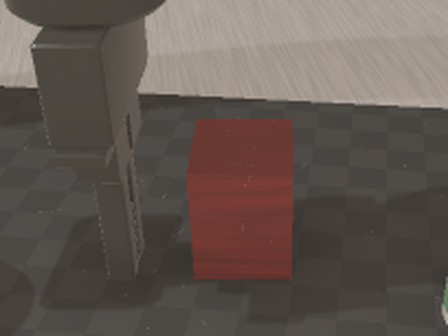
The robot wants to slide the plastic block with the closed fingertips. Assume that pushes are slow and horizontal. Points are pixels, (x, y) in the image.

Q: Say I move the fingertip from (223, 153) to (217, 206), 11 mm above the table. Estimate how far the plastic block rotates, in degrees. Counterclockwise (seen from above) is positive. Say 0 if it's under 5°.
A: 16

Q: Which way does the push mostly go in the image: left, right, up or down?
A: down
